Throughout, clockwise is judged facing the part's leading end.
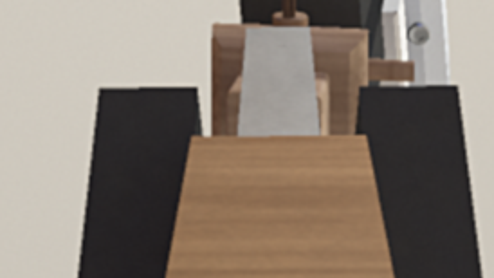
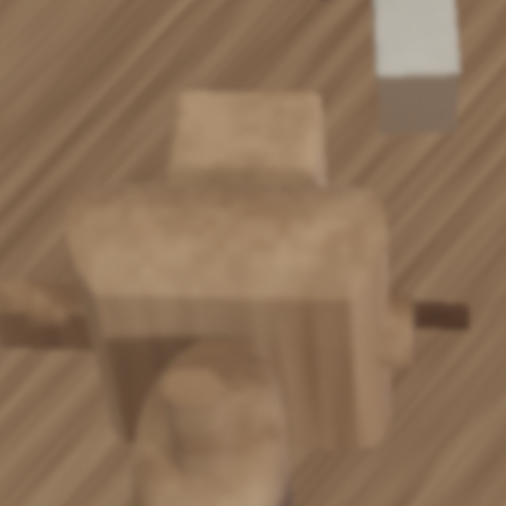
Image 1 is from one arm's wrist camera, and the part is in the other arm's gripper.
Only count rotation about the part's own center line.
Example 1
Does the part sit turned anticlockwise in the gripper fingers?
no
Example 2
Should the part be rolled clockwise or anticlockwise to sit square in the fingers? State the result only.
anticlockwise
